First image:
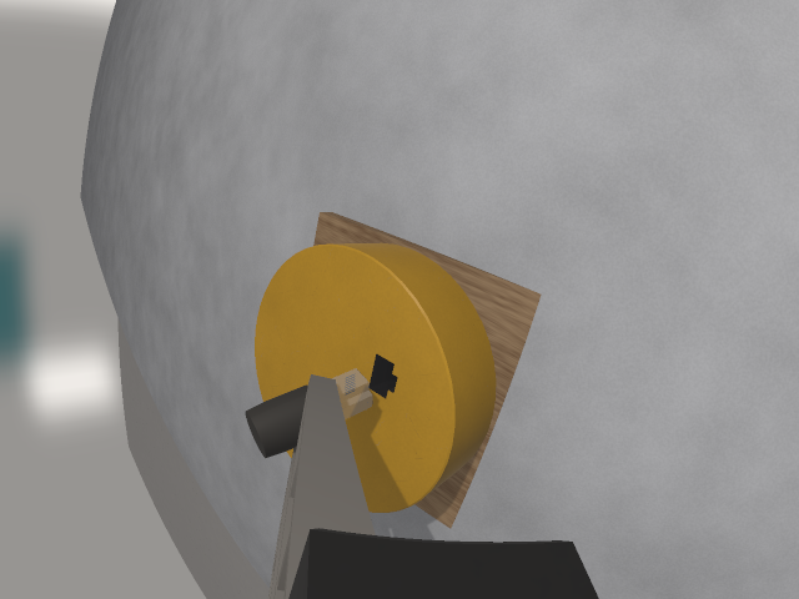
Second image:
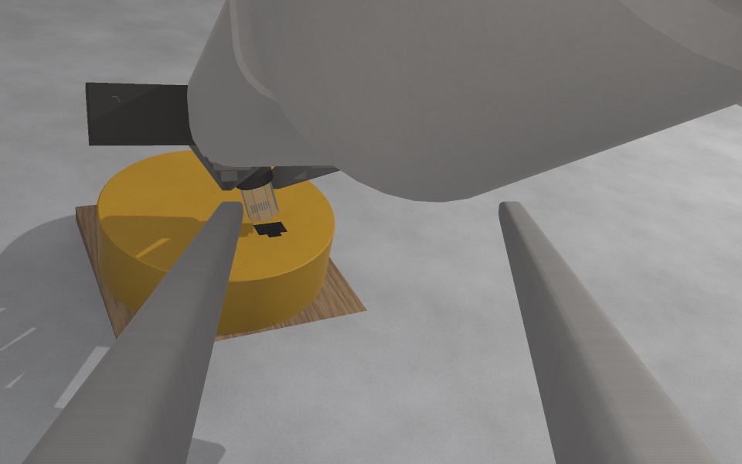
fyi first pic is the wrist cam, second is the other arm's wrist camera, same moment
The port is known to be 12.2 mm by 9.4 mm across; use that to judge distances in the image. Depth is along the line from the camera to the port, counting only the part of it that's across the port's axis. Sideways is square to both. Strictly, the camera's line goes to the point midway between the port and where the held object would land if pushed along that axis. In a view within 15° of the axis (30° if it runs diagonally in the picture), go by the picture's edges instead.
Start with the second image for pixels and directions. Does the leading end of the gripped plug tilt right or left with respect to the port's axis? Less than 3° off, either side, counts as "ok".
Right
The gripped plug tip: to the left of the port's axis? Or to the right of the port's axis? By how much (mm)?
Left, 3.3 mm
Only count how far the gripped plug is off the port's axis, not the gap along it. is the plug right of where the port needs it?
no
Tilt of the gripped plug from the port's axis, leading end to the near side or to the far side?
Near side
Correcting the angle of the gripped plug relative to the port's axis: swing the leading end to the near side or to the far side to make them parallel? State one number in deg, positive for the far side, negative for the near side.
+5
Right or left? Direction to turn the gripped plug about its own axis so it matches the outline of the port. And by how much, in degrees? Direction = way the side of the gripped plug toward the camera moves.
Right, 7°
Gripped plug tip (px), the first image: (362, 388)
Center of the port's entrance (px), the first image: (381, 376)
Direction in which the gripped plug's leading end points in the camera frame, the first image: [0.80, -0.28, 0.54]
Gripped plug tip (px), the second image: (263, 215)
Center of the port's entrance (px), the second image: (270, 228)
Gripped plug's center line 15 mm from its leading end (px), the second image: (254, 181)
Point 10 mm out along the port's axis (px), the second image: (273, 207)
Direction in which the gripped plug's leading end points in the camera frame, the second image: [0.16, 0.85, 0.50]
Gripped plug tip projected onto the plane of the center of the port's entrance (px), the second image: (262, 227)
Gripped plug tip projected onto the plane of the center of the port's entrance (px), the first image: (376, 383)
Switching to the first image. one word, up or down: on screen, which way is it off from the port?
down
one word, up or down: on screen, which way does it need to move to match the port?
up
